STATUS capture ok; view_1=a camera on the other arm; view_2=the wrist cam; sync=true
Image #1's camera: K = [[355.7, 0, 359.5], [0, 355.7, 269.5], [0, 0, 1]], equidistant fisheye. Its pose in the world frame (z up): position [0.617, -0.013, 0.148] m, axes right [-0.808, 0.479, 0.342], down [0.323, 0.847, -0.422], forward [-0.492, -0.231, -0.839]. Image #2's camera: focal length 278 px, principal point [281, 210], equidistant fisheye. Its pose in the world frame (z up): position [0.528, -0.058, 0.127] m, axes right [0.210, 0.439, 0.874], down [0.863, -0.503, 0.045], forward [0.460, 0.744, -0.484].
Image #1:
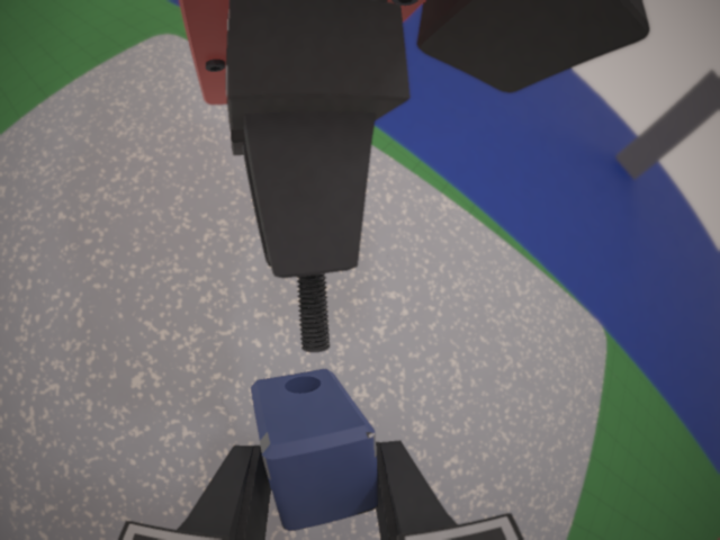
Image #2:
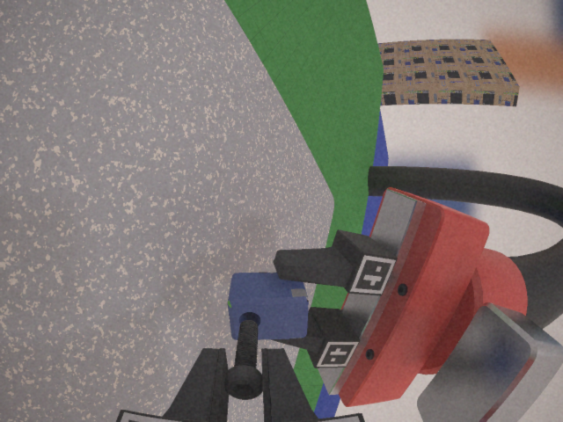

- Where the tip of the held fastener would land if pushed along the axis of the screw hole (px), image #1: [319, 381]
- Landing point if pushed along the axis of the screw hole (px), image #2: [249, 312]
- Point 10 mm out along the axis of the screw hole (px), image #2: [249, 339]
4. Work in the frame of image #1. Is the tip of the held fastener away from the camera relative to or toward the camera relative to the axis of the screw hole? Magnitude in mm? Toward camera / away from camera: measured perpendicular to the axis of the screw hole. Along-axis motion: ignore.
Away, 1 mm
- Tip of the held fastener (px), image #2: [248, 326]
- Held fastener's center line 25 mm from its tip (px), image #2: [243, 386]
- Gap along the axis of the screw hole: 8 mm
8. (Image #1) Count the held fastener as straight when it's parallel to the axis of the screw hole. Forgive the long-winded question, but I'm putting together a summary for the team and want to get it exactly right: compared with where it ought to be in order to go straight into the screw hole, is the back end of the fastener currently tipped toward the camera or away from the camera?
Away
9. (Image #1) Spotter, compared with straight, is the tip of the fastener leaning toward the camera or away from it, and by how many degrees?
Toward the camera, 2°
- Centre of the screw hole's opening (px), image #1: [302, 384]
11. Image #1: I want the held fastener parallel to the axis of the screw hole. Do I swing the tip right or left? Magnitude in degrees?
Right, 2°
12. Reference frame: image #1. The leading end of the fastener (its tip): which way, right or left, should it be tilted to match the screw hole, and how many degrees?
Right, 2°
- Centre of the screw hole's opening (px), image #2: [249, 320]
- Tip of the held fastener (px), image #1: [315, 348]
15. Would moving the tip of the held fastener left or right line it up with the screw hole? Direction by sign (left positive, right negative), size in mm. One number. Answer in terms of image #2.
0
